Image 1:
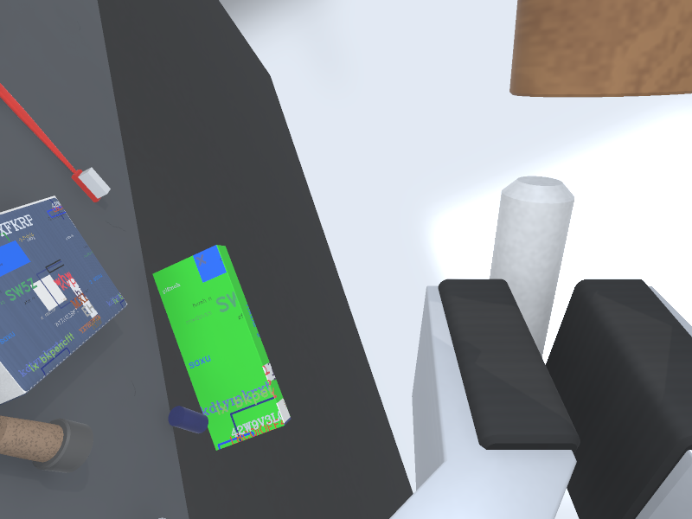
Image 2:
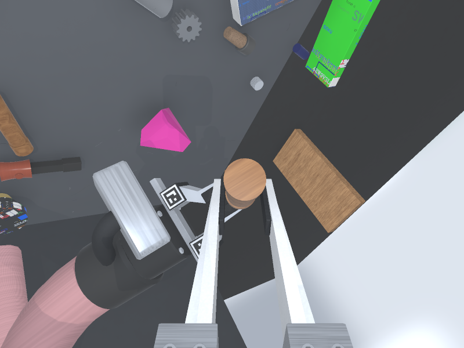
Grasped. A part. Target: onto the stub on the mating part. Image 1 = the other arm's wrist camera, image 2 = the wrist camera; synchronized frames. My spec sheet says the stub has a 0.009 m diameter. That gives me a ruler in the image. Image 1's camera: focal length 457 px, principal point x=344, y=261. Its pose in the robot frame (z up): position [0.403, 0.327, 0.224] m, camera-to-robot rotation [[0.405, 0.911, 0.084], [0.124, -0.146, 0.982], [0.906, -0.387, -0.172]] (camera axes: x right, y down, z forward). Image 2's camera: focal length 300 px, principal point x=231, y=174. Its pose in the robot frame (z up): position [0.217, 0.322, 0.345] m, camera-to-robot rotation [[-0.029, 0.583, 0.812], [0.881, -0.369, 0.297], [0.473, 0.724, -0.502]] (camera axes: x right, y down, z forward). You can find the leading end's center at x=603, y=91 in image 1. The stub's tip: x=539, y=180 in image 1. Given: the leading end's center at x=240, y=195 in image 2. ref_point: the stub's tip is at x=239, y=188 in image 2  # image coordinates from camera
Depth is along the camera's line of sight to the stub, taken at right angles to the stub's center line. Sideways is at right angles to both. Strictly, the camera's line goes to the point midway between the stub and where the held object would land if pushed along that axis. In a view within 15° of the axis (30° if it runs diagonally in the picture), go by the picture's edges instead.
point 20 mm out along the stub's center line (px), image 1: x=569, y=6
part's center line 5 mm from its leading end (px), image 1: x=611, y=44
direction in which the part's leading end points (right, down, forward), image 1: [0.04, 0.93, 0.38]
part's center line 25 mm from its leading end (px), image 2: x=241, y=191
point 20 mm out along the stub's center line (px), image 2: x=240, y=186
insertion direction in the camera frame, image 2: [0.00, 0.11, 0.99]
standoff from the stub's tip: 11 mm
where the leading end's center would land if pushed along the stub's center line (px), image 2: x=239, y=195
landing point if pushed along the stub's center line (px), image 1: x=584, y=185

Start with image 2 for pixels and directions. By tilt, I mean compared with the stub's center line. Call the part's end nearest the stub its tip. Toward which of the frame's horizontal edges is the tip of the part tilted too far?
Toward the bottom edge

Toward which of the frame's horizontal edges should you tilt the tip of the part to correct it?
Toward the top edge

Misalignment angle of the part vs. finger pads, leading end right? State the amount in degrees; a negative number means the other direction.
0

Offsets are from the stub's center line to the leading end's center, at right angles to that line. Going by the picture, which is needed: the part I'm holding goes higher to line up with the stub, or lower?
higher

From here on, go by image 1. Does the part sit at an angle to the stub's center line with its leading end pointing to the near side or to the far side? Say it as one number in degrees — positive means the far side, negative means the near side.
0
